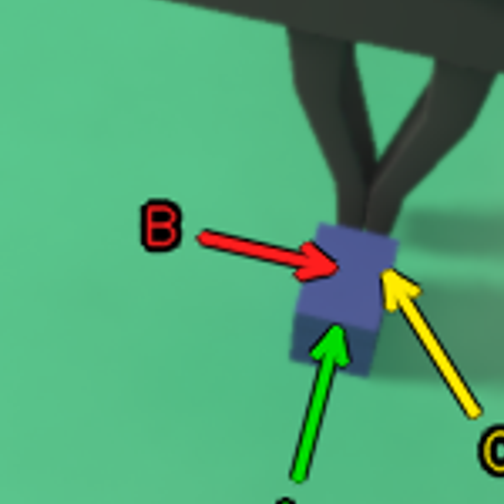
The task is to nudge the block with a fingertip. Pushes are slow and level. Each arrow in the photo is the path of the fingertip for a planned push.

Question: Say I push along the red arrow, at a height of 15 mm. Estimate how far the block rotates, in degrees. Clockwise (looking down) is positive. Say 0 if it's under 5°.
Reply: 19

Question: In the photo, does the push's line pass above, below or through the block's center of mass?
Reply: Above it

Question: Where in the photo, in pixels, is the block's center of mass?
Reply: [343, 301]

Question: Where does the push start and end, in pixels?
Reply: From [203, 237] to [330, 267]
